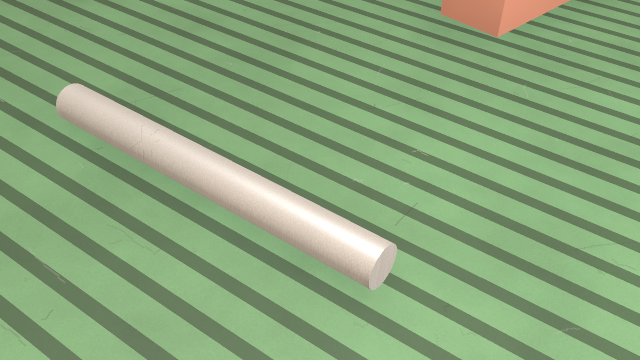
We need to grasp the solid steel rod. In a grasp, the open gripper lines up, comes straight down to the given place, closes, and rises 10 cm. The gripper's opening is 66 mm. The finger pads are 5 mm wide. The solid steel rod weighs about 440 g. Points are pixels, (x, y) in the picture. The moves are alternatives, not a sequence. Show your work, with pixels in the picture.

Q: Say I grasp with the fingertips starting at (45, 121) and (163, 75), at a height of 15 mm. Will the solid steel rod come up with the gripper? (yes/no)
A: Way in: clear.
The fingers overlap it by 4 mm from their tips.
They meet a corner or a slope.
That's too steep for friction to hold.
Answer: no

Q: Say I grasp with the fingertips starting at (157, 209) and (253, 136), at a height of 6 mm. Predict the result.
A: Way in: clear.
The fingers overlap it by 13 mm from their tips.
Width at the pads: 19 mm
Once gripped, the pads press on it head-on.
Weight: about 440 g
Center of mass: (205, 172), 3 mm horizontally from the middle of where it's gripped
The pads can hold that.
Answer: It's held firmly, and lifts cleanly.
